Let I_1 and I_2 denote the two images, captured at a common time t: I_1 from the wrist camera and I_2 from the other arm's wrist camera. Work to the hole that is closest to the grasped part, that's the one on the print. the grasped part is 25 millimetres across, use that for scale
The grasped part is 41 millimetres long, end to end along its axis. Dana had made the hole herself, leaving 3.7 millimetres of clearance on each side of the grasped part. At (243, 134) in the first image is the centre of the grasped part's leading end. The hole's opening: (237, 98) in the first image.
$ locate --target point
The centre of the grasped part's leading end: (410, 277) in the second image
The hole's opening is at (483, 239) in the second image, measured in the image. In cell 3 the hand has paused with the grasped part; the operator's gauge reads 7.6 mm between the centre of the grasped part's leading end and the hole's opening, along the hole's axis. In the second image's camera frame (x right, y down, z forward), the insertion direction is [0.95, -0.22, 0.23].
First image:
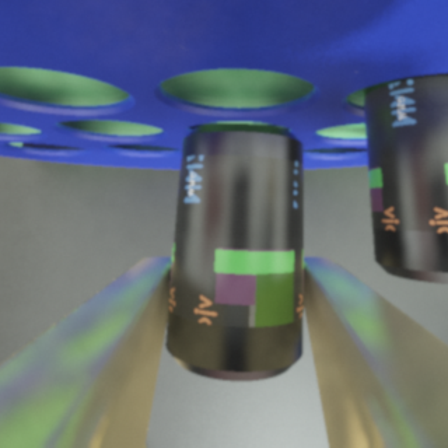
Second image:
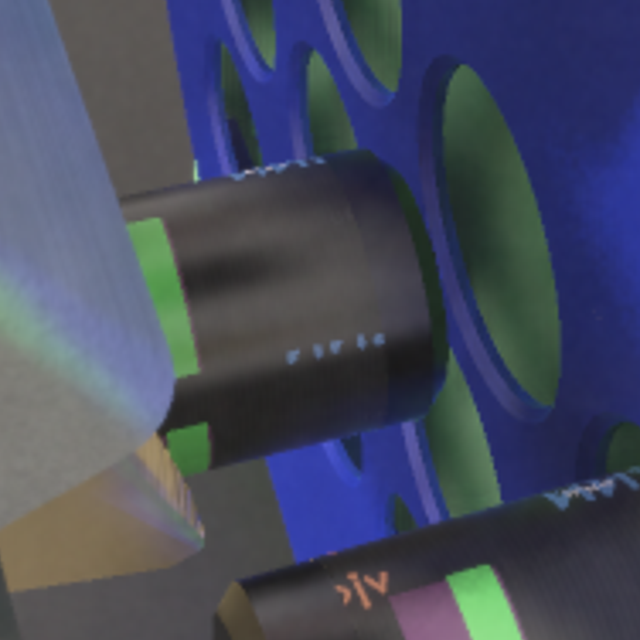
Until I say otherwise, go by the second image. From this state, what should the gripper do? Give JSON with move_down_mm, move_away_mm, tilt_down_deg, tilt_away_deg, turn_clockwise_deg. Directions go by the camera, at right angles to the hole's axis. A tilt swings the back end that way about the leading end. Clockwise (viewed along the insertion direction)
{"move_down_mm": -1.7, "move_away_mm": -0.1, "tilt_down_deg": 2, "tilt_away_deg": -1, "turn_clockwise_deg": 0}
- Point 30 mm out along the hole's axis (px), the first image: (234, 247)
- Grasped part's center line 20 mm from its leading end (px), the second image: (195, 326)
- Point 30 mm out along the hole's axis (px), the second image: (165, 319)
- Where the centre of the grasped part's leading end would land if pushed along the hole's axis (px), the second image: (487, 258)
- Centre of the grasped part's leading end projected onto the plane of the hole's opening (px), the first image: (243, 99)
